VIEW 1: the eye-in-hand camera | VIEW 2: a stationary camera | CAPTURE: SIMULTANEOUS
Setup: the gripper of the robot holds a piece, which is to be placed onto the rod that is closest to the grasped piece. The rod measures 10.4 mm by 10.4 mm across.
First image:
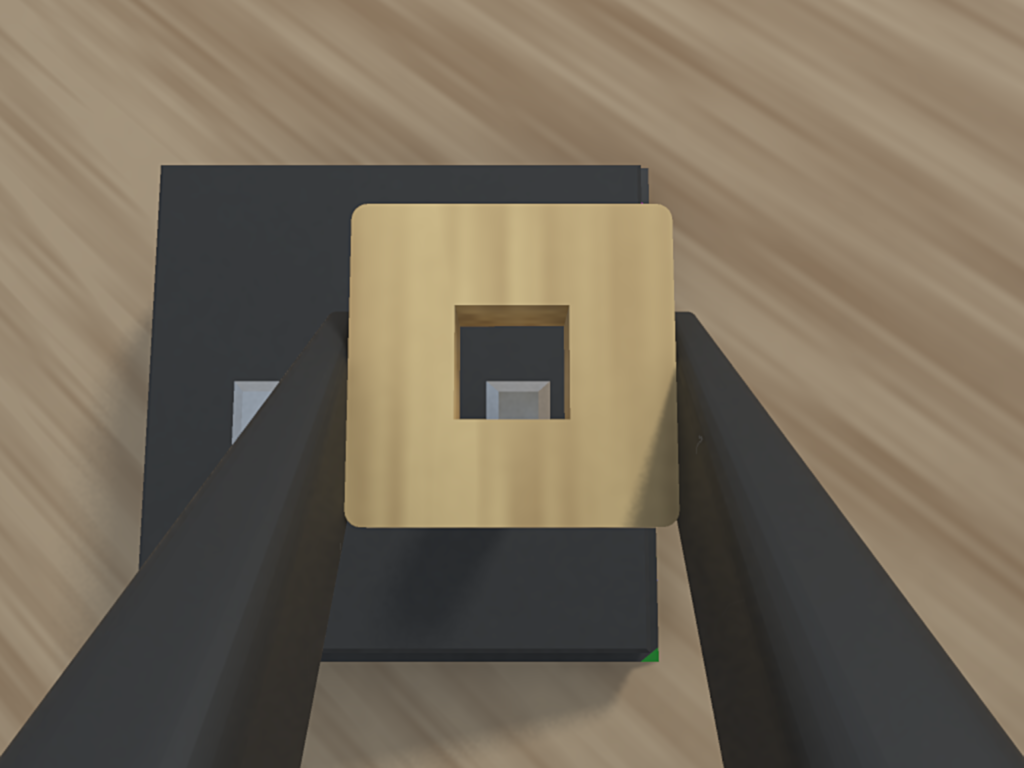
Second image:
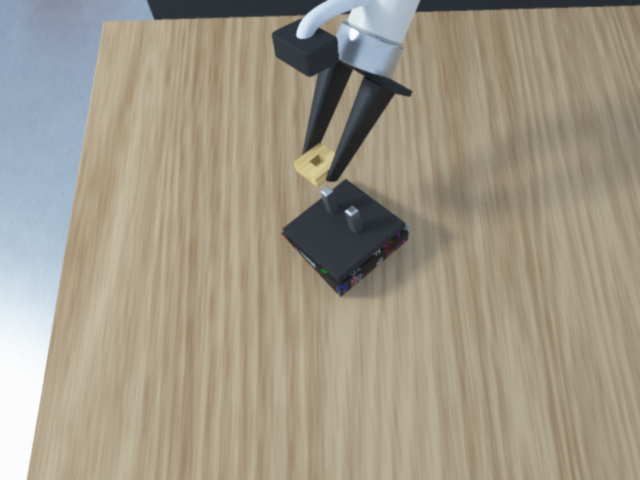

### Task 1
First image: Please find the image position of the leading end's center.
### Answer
[512, 377]
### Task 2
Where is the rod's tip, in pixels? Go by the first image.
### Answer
[518, 411]
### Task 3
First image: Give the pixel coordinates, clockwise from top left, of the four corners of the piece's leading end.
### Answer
[367, 234], [657, 234], [663, 527], [360, 527]
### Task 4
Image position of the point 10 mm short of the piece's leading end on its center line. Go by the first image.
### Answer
[511, 364]
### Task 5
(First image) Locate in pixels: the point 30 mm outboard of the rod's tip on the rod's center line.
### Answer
[519, 383]
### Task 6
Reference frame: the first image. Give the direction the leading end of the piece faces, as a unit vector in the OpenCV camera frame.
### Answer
[0.00, 0.15, 0.99]
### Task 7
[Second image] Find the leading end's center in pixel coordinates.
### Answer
[320, 168]
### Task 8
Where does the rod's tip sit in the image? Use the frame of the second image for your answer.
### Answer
[326, 190]
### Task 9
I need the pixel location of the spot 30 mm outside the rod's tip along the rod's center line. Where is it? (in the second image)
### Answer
[320, 171]
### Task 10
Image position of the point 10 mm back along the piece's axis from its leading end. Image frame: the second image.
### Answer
[318, 162]
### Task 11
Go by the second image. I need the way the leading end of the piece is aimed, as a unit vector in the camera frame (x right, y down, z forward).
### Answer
[0.21, 0.58, 0.79]
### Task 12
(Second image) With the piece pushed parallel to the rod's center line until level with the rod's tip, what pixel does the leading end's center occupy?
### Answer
[327, 190]
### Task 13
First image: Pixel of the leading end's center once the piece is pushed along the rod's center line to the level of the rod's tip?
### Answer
[512, 411]
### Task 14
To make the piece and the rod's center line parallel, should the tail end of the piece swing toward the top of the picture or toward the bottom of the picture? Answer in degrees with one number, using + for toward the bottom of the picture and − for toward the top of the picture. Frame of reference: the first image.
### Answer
0
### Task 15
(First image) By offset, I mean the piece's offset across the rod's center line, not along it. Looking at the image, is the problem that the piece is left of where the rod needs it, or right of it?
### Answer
It's left of it.
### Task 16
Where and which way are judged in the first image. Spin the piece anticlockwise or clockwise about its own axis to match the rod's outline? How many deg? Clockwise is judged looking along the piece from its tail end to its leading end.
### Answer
0°
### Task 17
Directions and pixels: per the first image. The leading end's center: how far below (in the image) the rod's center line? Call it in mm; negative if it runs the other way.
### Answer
0.1
